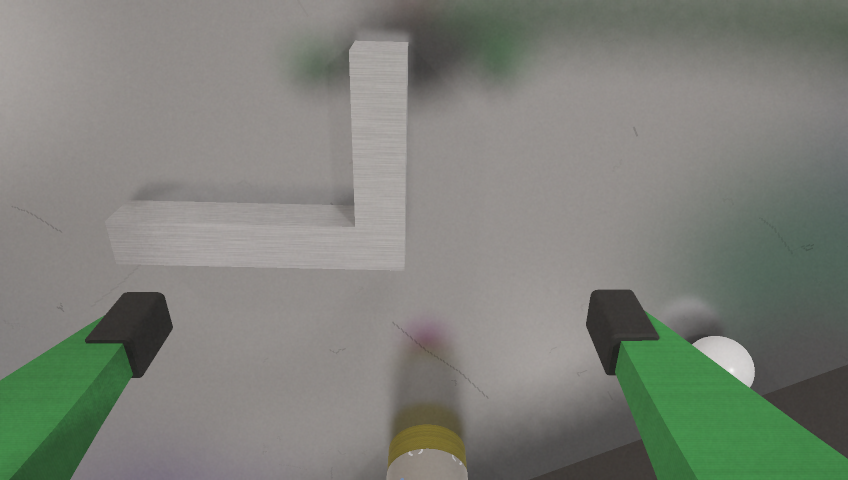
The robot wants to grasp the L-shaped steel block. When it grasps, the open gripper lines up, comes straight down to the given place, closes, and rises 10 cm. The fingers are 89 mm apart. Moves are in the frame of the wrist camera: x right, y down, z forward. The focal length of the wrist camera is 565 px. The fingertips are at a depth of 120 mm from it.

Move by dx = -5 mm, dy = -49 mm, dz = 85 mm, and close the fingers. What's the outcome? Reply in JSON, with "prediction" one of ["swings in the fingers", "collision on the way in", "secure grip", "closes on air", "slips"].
{"prediction": "secure grip"}
